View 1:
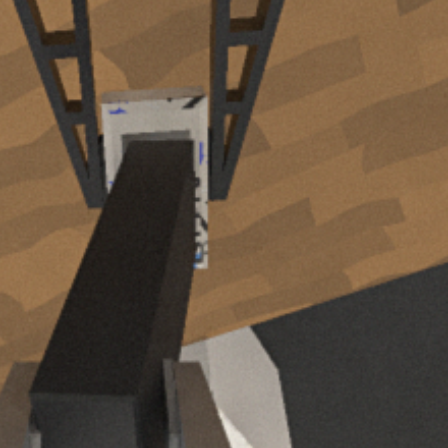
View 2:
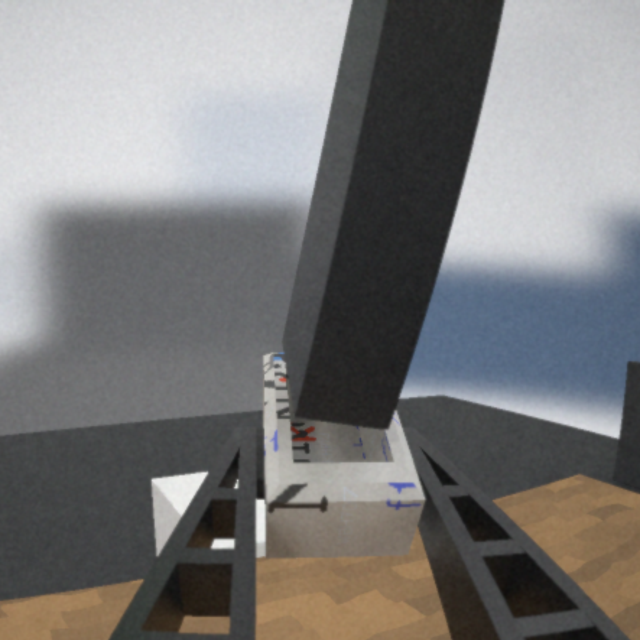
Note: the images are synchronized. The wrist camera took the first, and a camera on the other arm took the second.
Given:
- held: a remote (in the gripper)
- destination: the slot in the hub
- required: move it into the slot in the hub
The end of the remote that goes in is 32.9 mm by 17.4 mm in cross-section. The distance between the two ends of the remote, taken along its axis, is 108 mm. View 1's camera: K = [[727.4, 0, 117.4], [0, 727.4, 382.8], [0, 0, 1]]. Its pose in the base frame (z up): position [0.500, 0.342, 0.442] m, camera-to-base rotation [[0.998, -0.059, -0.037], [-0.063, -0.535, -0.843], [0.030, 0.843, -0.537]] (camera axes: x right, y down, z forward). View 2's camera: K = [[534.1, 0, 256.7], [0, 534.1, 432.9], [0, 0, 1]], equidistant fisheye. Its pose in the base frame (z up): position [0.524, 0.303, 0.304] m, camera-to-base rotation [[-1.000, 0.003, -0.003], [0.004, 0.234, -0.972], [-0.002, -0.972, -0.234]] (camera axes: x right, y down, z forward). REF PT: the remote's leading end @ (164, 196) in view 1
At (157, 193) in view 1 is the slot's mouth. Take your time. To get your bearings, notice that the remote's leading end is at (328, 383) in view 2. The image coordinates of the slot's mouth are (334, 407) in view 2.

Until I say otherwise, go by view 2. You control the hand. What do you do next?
Swing the remote's back end 8 degrees left and 8 degrees closer to the camera, pivoting on its tip. Move the remote 2 mm right and 1 mm farther from the camera. Then push it straight in.
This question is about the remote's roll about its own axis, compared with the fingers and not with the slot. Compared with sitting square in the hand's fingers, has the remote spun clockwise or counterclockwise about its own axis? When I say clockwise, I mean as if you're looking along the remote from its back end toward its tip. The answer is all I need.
Counterclockwise
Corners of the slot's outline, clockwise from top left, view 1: (120, 134), (190, 129), (191, 248), (127, 252)
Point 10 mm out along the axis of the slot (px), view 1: (159, 204)
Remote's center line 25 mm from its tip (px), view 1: (153, 239)
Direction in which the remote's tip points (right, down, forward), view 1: [0.16, -0.63, 0.76]
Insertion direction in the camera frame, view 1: [0.00, -0.53, 0.85]
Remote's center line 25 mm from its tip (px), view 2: (358, 265)
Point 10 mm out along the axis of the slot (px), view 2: (338, 367)
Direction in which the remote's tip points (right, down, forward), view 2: [-0.17, 0.83, 0.53]
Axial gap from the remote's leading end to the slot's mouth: 7 mm
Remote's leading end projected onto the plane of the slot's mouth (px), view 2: (326, 410)
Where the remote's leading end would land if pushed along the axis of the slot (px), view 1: (163, 189)
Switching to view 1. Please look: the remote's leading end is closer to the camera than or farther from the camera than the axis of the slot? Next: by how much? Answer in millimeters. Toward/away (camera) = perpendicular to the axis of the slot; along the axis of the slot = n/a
1 mm closer
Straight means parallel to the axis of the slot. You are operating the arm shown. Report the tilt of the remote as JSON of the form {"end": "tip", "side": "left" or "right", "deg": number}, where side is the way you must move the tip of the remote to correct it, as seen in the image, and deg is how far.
{"end": "tip", "side": "left", "deg": 10}
